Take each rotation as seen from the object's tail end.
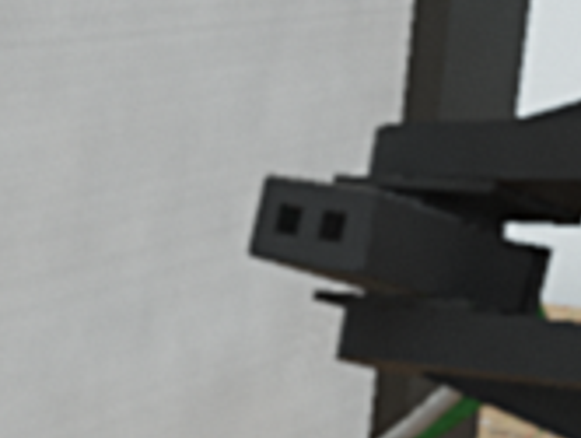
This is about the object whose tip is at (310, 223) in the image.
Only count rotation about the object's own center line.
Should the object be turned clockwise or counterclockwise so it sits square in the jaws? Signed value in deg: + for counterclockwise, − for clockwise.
-5
